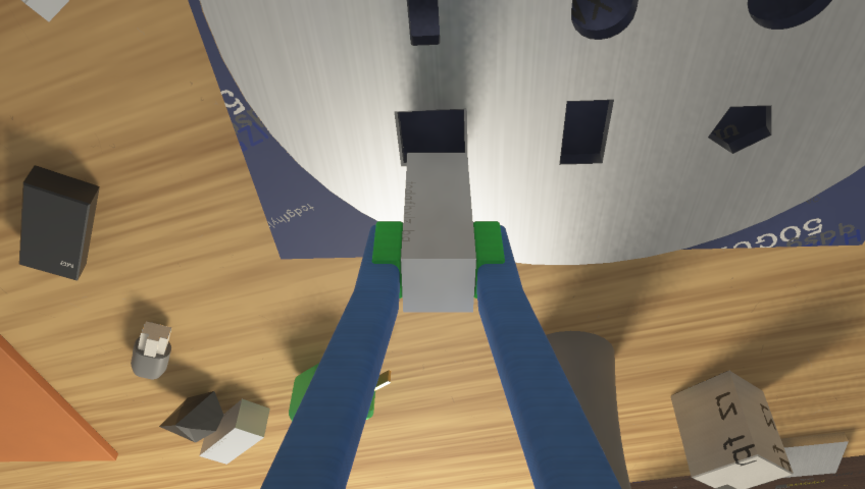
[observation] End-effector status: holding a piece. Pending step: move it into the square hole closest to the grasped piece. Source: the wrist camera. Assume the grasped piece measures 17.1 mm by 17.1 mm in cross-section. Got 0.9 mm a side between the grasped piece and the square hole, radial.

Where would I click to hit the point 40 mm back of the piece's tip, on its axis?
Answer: [438, 268]
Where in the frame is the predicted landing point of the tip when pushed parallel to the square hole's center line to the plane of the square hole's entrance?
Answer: [437, 160]
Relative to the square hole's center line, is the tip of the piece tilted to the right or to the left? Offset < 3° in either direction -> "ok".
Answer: ok
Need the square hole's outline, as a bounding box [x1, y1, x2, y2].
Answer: [397, 111, 465, 164]
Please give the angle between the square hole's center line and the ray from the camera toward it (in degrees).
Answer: 38°
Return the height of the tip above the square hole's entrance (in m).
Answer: 0.008 m
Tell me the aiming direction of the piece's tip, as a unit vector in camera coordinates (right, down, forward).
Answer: [0.00, -0.63, 0.78]
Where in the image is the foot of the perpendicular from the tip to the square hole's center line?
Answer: [431, 156]
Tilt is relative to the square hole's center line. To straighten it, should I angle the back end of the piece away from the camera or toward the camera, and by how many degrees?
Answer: Away from the camera, 9 degrees
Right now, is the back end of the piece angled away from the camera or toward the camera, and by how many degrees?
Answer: Toward the camera, 9 degrees
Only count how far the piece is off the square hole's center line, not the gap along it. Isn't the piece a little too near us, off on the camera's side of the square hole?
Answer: No
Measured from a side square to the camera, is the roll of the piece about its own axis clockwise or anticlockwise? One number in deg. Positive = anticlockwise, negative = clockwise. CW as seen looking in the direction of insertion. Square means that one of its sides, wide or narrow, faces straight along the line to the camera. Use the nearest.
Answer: -1
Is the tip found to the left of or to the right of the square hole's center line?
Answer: Right
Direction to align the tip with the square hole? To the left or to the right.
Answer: Left
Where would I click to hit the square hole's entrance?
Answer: [432, 138]
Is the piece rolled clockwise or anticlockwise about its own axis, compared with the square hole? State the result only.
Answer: Clockwise
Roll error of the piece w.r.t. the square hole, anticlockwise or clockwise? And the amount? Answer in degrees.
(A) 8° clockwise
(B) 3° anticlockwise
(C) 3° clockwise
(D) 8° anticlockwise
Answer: C
